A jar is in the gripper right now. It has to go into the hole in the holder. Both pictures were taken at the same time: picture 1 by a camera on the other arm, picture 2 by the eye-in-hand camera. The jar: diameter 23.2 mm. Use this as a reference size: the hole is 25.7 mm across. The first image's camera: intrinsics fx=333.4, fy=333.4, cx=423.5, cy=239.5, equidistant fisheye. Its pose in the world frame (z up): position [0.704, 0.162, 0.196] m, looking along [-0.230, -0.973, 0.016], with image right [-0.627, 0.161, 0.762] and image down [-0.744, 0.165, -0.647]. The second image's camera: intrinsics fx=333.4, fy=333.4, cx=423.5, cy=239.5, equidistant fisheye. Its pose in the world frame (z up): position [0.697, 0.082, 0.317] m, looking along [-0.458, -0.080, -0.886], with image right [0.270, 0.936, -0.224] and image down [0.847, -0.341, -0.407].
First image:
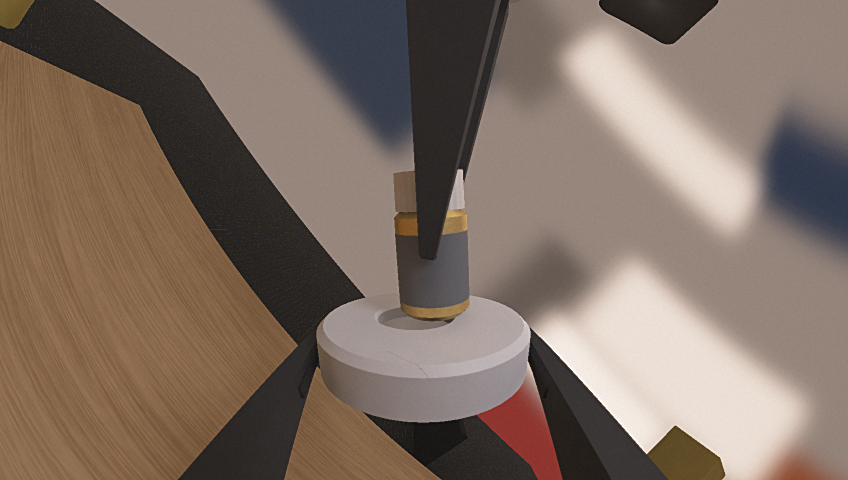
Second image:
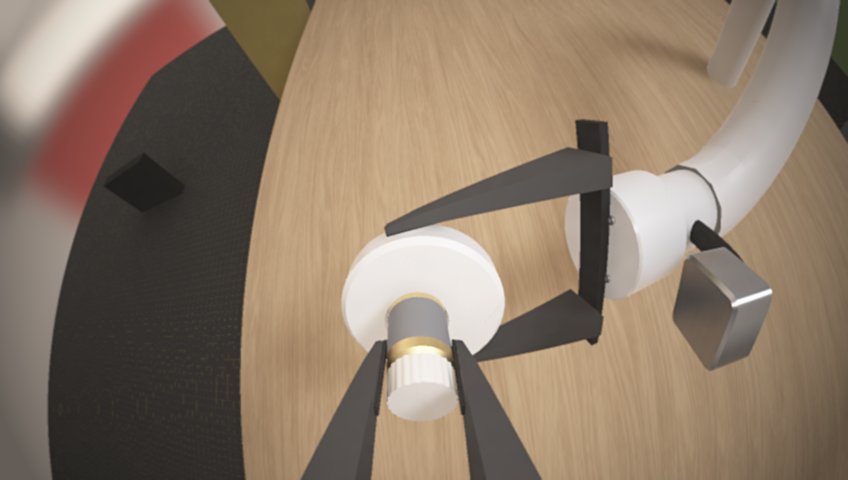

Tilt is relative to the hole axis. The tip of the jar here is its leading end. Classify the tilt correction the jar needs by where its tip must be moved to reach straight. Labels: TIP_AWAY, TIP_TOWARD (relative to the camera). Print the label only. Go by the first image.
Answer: TIP_TOWARD
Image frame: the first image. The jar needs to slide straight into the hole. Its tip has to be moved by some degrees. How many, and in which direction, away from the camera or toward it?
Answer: 1.7 degrees, toward the camera.
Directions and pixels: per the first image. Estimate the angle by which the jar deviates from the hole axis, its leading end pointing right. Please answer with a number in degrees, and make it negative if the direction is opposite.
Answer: 3.1
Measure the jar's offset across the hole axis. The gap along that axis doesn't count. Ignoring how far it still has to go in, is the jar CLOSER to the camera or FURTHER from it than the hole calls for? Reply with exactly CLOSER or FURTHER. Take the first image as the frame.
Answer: CLOSER
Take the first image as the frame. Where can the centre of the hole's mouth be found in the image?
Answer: [414, 314]
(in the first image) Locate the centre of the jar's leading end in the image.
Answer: [435, 310]
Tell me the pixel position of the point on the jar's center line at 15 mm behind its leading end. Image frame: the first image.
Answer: [433, 267]
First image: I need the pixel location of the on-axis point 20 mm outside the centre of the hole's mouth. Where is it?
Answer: [414, 257]
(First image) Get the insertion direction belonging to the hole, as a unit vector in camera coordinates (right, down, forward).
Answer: [0.00, 0.99, 0.12]
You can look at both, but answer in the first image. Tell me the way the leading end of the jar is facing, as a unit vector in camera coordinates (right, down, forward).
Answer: [0.05, 0.99, 0.15]
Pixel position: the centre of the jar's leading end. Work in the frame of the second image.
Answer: [416, 311]
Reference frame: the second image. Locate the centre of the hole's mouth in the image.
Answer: [416, 322]
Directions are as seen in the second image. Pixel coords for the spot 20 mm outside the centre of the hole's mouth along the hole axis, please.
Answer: [416, 353]
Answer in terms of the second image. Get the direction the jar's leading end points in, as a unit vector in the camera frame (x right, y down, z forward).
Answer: [-0.06, -0.45, 0.89]
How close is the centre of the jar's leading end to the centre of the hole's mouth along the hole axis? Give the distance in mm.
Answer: 2 mm
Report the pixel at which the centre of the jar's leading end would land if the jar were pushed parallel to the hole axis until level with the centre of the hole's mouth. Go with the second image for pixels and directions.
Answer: [416, 309]
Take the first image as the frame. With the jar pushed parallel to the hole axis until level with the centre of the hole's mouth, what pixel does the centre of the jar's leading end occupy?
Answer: [435, 316]
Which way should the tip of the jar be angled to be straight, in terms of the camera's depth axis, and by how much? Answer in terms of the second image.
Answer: Away from the camera, 2.7°
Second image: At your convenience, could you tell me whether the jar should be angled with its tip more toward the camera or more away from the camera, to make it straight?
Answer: Away
